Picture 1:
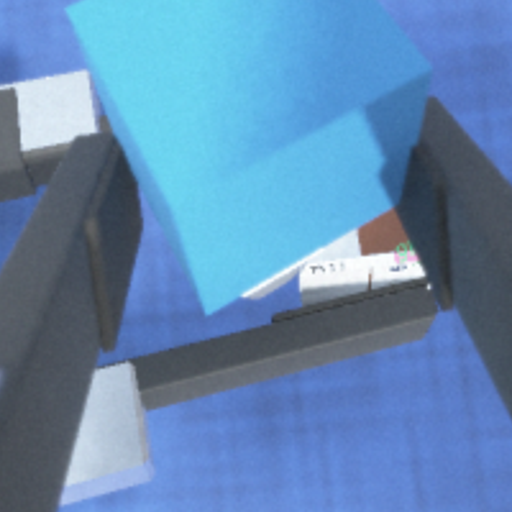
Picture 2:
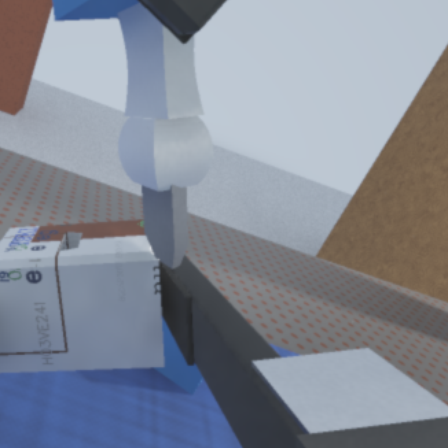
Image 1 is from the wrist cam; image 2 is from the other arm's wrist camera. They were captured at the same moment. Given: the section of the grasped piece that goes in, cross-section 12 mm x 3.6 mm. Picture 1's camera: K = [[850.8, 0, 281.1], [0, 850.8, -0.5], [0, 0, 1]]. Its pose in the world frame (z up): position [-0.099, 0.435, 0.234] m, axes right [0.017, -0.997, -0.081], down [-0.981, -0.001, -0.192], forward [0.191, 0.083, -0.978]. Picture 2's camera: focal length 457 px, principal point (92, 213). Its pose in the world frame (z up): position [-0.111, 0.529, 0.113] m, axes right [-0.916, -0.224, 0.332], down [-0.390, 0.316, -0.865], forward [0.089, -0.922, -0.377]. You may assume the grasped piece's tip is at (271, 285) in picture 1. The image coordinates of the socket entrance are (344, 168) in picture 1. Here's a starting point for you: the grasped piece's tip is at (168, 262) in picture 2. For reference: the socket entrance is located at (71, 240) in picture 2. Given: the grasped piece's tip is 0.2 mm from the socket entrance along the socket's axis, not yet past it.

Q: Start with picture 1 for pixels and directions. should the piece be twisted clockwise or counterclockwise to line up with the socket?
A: clockwise
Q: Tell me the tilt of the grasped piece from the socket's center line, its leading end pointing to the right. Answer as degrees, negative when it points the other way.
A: -1
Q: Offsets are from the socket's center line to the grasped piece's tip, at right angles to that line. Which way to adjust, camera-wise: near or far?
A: Far.
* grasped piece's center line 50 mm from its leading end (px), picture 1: (256, 158)
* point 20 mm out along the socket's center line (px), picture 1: (346, 118)
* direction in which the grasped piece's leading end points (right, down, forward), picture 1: [0.03, 0.60, 0.80]
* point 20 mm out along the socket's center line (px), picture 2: (61, 153)
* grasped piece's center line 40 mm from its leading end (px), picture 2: (157, 39)
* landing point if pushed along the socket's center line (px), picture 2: (168, 263)
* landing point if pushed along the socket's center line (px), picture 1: (271, 285)
